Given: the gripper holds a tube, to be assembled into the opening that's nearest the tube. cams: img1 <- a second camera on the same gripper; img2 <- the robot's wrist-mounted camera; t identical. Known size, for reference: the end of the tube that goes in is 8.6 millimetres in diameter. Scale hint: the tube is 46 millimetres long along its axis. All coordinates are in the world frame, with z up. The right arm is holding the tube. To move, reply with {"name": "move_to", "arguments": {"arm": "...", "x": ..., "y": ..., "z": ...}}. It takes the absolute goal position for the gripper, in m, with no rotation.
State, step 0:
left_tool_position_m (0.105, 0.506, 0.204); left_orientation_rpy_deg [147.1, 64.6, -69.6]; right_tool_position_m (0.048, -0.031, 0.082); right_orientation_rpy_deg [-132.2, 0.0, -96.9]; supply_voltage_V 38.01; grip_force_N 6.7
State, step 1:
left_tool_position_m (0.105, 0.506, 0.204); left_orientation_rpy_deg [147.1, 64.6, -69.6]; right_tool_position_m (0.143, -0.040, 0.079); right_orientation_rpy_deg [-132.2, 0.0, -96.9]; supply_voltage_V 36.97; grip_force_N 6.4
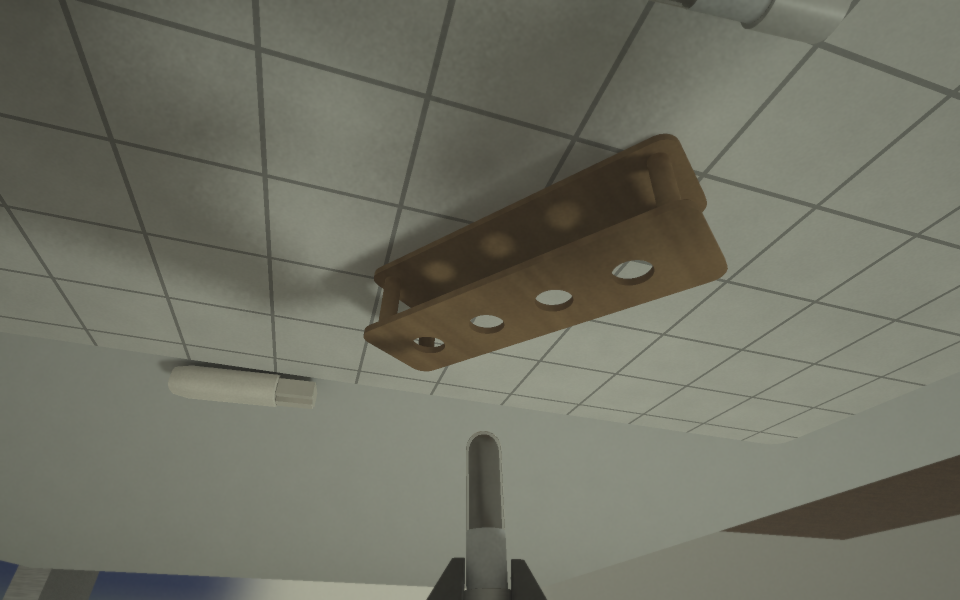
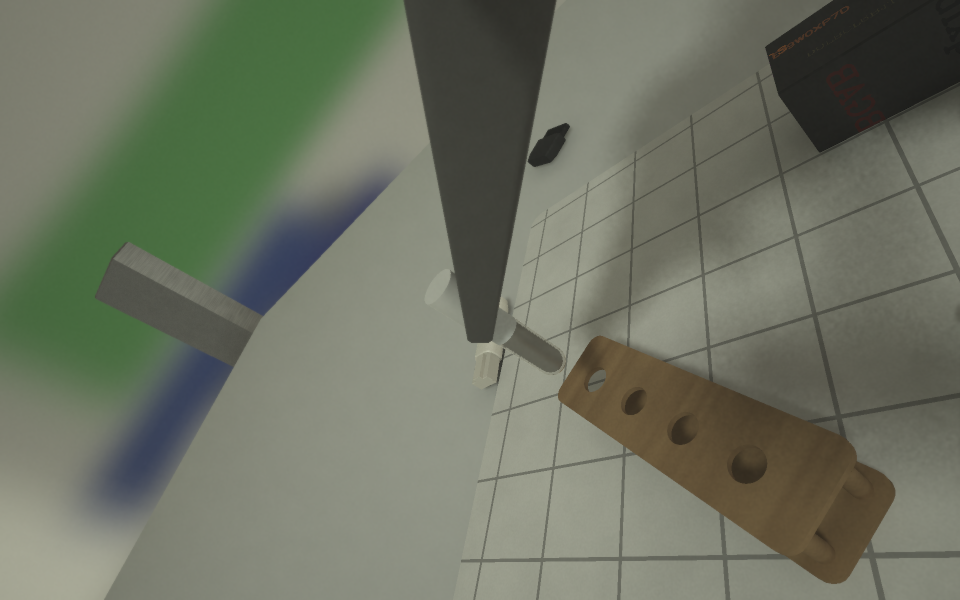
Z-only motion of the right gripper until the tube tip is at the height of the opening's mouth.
{"name": "move_to", "arguments": {"arm": "right", "x": 0.143, "y": -0.040, "z": 0.051}}
